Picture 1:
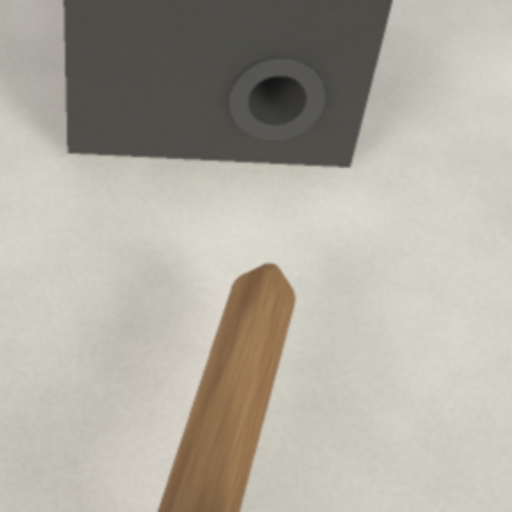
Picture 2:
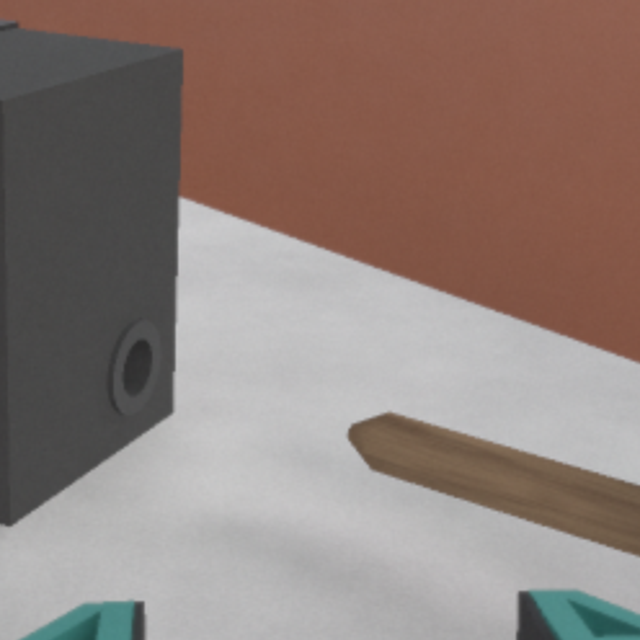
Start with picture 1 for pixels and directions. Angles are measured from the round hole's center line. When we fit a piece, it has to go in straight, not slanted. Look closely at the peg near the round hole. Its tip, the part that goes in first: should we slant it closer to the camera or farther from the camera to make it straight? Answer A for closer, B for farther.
A
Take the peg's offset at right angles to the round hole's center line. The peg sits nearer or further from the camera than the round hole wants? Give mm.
Further, 1.6 mm.
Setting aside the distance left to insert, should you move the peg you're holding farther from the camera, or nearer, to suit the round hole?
Nearer
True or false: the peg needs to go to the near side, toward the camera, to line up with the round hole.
True
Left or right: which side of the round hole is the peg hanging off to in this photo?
left
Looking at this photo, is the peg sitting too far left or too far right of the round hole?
It's sitting too far left.
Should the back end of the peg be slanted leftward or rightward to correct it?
It should be slanted rightward.
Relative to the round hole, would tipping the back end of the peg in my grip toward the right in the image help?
Yes
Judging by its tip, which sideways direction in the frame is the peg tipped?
Right
